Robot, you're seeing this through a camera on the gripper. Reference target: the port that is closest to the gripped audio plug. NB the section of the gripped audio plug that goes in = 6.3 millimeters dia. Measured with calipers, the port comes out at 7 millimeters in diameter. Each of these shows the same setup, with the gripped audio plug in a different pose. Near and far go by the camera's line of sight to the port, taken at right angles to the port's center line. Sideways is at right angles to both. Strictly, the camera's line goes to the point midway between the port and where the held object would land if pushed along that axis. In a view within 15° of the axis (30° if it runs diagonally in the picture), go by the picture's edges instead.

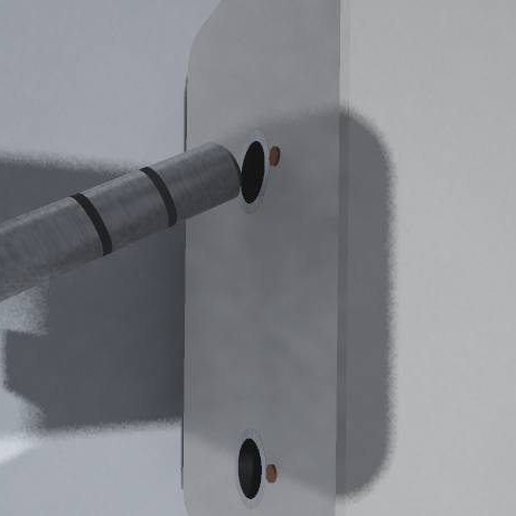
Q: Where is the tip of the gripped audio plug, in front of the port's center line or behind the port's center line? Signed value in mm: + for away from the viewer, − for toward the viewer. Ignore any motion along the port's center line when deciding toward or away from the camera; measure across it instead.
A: 0
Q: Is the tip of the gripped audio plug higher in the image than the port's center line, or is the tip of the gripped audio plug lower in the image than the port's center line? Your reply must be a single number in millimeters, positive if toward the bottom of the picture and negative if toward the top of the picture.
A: 0
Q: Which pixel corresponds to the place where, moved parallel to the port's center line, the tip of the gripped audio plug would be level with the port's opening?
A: (252, 172)

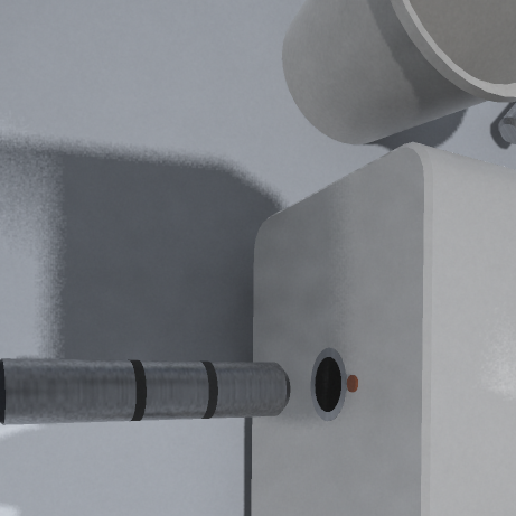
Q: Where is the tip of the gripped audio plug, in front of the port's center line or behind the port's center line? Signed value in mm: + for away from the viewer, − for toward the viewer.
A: -1
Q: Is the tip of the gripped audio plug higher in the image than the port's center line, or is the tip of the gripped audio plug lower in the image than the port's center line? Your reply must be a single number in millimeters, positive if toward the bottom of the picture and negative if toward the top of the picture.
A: +1
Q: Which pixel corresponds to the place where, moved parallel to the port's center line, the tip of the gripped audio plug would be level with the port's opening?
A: (333, 390)

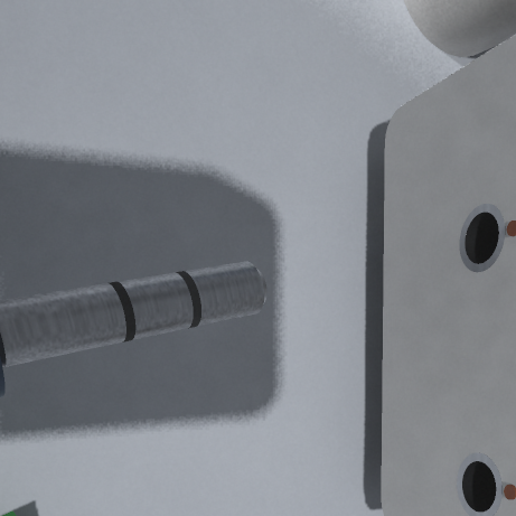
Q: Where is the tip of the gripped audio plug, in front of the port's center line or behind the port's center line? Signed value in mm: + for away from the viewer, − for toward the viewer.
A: +5
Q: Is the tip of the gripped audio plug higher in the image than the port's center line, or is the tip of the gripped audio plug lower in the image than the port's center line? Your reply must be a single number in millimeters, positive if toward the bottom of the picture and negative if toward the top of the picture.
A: +10
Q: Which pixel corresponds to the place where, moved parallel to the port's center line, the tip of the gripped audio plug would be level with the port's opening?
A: (447, 307)

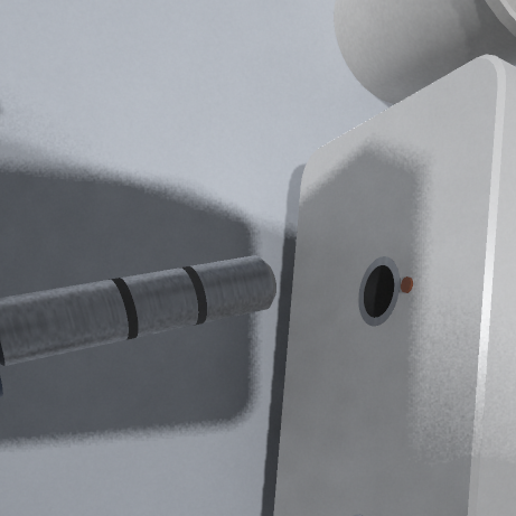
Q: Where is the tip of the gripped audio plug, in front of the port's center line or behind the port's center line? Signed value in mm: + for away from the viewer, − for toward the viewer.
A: -1
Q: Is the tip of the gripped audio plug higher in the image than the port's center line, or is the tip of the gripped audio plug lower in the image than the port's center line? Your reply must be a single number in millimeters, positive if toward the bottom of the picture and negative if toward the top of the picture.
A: +2
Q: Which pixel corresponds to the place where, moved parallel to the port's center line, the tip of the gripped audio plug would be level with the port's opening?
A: (378, 304)
